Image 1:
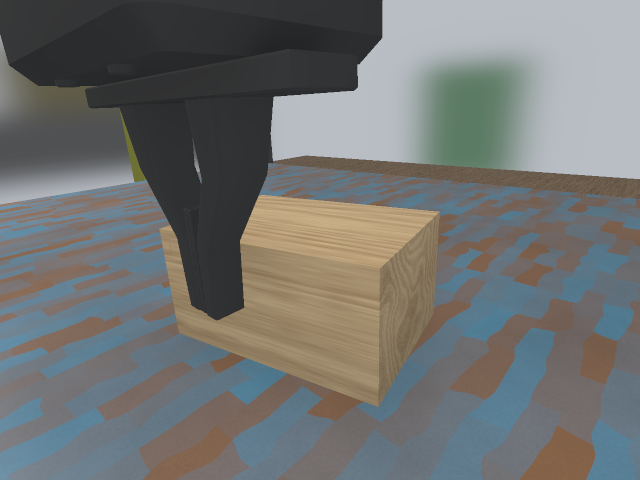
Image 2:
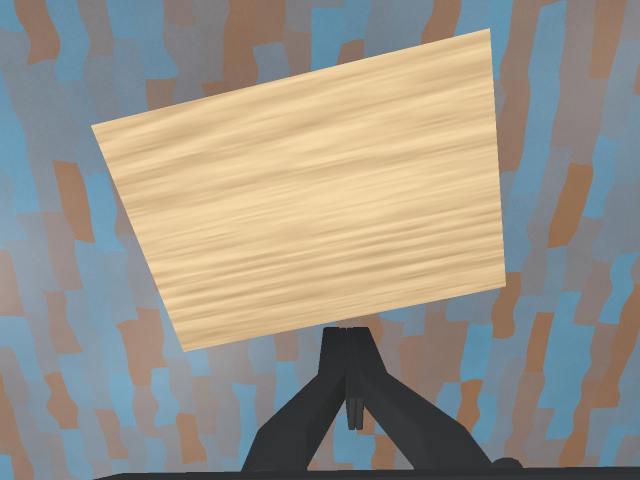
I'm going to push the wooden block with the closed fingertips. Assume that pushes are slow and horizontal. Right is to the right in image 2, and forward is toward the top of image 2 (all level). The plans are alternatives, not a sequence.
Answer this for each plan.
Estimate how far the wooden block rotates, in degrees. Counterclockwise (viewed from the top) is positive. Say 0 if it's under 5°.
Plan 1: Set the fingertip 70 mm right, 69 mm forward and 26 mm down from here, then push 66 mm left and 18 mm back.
0
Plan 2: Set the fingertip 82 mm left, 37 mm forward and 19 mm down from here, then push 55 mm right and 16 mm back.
27
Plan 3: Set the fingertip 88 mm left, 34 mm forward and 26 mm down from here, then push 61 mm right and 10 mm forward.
0
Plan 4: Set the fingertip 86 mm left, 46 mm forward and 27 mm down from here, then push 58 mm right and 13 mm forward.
-22
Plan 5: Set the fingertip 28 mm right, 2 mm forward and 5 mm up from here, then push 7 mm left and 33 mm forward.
16
